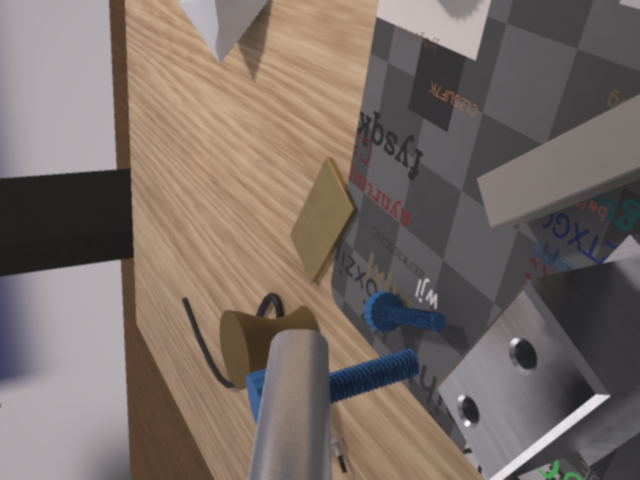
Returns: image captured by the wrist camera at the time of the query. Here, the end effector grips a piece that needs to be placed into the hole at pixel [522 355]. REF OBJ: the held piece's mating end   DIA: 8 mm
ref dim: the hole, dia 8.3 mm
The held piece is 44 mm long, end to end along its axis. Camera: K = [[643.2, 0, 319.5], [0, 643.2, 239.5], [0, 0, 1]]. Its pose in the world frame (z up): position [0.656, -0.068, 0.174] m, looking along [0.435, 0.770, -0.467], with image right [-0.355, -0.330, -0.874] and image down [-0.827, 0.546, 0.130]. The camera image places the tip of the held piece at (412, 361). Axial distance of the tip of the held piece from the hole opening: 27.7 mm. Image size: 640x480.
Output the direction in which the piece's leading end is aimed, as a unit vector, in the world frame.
[-0.01, -0.19, -0.98]
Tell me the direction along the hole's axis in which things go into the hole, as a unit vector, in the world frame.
[0.00, 0.00, -1.00]
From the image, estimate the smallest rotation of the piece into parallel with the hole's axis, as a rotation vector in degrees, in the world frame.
[11, -1, 0]
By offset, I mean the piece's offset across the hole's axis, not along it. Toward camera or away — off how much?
11 mm away from the camera.
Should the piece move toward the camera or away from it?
toward
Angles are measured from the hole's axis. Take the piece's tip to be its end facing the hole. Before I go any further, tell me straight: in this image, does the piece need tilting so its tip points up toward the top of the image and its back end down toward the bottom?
No
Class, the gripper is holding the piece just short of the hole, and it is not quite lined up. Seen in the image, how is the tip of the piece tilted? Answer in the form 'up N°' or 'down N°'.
up 2°
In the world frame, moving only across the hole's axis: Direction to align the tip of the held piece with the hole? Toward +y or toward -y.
-y
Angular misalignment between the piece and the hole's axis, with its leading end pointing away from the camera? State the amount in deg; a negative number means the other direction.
-11
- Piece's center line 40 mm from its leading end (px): (272, 406)
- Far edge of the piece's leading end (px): (407, 363)
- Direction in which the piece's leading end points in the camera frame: [0.93, -0.22, 0.31]
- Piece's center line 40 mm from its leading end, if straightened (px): (279, 398)
